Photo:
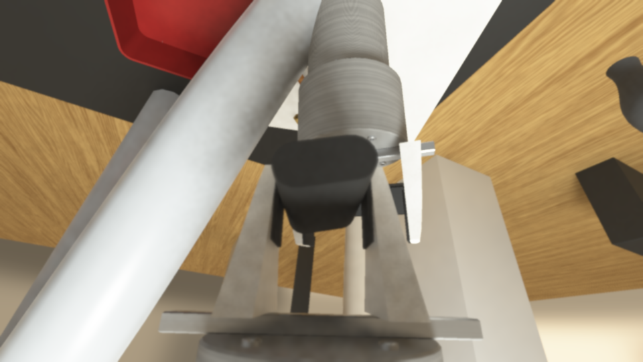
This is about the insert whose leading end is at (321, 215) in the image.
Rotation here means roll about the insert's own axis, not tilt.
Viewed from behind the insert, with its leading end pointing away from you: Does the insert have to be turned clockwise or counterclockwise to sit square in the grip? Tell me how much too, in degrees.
Clockwise, 10 degrees

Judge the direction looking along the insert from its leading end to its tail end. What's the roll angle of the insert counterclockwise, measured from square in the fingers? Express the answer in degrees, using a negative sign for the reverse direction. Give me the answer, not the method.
-10

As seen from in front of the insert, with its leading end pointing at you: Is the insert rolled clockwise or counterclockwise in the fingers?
Clockwise

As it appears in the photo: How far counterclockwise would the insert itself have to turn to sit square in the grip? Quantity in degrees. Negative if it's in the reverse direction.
-10
